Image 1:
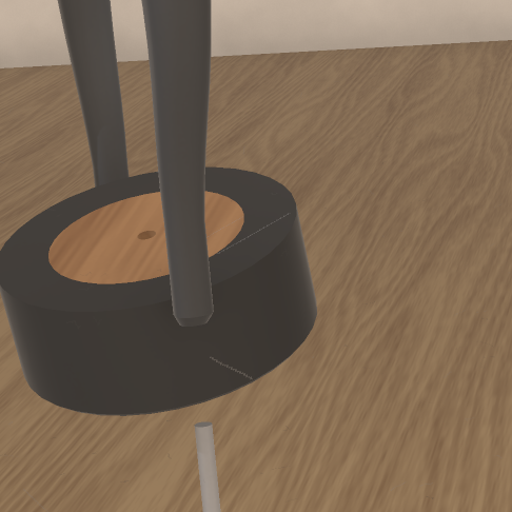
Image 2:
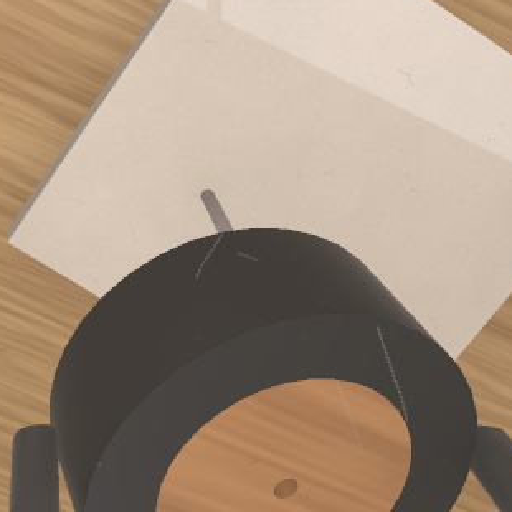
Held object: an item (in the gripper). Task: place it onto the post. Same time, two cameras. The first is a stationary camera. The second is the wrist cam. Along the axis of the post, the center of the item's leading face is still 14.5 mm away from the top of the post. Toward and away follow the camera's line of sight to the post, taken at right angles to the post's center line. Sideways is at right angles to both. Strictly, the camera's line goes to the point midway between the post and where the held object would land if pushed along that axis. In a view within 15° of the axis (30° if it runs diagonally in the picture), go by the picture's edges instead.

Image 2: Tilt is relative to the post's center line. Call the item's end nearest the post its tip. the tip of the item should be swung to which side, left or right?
right

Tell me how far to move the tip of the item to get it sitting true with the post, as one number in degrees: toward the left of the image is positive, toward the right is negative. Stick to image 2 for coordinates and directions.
-7°

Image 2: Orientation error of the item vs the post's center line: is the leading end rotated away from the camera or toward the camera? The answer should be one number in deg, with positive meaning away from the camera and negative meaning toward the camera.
-14

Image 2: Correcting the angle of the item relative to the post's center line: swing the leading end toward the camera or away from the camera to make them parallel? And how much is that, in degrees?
14° away

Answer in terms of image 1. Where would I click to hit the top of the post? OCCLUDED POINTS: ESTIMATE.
[203, 424]

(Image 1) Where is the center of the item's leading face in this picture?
[171, 337]

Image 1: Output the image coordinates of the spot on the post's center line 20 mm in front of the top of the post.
[192, 319]

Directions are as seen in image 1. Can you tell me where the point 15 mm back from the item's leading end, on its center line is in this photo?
[154, 266]

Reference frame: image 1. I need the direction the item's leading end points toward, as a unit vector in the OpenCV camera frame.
[0.14, 0.89, 0.44]

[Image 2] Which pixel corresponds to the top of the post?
[273, 326]

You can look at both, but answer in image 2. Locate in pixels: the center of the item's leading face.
[224, 382]

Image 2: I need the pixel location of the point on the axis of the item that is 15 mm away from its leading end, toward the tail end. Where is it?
[265, 452]

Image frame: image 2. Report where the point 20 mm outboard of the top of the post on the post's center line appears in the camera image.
[306, 389]

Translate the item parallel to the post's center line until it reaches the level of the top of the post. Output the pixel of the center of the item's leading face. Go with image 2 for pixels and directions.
[208, 337]

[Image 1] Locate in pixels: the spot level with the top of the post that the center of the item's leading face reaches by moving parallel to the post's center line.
[179, 411]

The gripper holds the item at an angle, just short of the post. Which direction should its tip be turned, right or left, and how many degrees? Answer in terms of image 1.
Left, 7 degrees

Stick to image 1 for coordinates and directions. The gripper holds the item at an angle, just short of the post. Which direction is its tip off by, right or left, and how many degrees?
Right, 7 degrees
